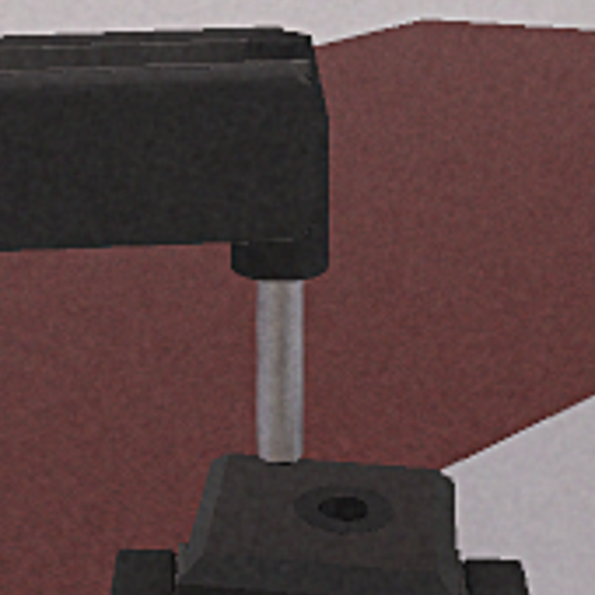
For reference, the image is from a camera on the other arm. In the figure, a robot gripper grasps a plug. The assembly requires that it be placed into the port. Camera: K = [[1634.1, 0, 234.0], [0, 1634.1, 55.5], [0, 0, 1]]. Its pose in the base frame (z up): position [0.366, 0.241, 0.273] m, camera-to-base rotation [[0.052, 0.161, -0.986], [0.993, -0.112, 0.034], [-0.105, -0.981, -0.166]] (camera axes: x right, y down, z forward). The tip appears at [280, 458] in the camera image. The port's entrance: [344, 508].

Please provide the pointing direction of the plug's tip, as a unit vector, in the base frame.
[-0.04, -0.10, -0.99]
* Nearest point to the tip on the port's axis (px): [346, 450]
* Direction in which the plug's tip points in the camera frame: [0.01, 0.98, 0.20]
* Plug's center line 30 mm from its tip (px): [279, 131]

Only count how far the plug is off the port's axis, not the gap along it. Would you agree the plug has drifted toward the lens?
Yes

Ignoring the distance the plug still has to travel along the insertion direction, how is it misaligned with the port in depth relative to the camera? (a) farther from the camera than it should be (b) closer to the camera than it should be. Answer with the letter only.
b

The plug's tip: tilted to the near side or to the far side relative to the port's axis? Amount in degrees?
Near side, 0.5 deg

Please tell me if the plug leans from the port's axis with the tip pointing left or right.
Right

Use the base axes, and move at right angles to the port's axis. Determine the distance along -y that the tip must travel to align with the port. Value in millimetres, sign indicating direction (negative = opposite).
-6.1

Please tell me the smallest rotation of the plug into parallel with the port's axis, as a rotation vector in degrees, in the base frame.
[-2, 1, 0]

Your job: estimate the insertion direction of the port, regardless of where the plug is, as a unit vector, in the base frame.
[-0.05, -0.13, -0.99]
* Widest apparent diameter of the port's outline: 51 px
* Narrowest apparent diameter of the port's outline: 24 px
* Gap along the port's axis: 5.7 mm
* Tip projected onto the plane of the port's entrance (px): [278, 518]
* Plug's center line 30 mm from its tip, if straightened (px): [291, 132]
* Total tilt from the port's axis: 2.1 deg
